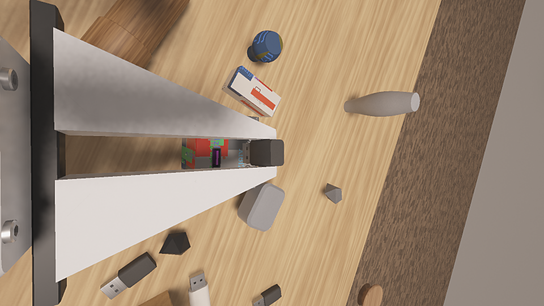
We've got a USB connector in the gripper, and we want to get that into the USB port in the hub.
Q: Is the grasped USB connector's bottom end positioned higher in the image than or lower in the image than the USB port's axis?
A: Higher
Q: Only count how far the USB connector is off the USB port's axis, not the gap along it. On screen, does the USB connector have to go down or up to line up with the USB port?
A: Down
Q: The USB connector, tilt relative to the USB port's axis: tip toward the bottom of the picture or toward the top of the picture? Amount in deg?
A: Down, 7°
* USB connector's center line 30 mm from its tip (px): (274, 152)
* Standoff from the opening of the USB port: 22 mm
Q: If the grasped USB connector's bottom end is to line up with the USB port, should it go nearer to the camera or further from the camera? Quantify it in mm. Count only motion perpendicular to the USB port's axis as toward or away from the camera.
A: Nearer, 8 mm
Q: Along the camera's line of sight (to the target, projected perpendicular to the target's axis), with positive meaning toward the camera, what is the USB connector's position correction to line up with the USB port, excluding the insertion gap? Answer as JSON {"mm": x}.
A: {"mm": 8}
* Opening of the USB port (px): (216, 157)
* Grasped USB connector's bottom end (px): (245, 153)
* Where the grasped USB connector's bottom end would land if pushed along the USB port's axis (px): (231, 149)
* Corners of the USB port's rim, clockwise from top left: (213, 148), (220, 148), (219, 166), (212, 167)
